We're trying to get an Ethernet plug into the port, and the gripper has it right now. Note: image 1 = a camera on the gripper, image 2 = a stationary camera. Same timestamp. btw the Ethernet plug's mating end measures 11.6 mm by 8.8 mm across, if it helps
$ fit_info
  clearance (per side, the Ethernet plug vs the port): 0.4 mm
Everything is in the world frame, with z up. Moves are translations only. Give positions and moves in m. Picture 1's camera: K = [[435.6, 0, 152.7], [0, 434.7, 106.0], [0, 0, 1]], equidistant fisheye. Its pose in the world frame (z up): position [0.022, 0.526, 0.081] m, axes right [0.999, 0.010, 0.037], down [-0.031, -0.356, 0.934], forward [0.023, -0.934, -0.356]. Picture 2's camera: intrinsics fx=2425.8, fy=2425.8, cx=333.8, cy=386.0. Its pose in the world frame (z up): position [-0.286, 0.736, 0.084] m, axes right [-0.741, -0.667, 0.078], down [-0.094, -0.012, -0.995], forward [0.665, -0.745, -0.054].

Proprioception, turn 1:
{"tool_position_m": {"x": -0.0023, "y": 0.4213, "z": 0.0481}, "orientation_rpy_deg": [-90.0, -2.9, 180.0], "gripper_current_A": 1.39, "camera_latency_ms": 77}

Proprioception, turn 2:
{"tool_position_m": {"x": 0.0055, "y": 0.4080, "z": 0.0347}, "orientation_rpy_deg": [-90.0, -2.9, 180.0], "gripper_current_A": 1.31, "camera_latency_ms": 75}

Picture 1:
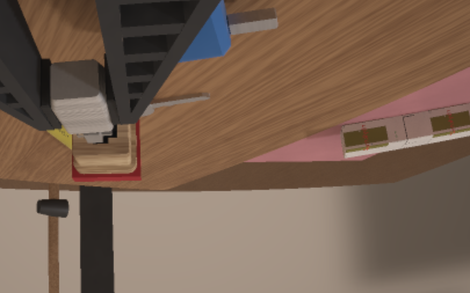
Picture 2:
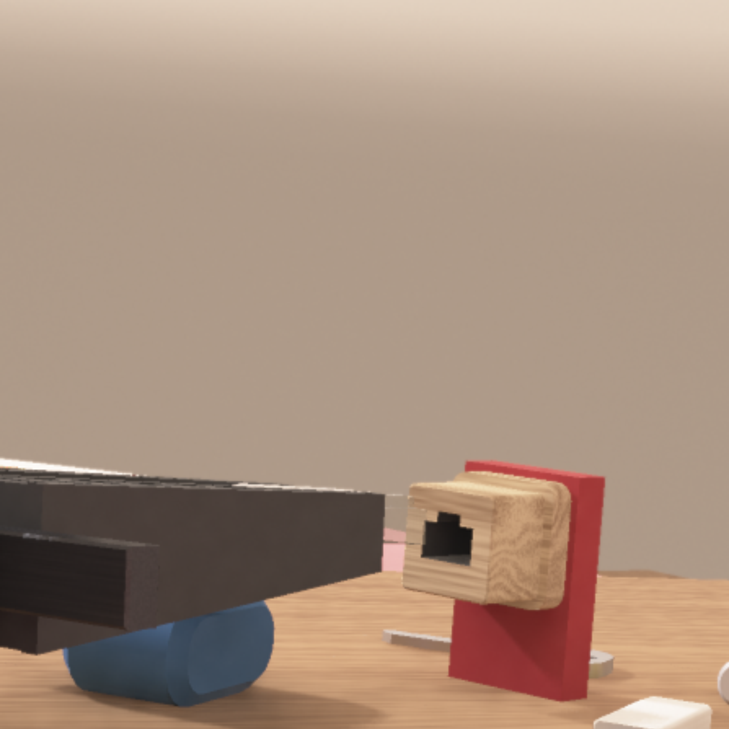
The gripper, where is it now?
{"x": 0.0055, "y": 0.4080, "z": 0.0347}
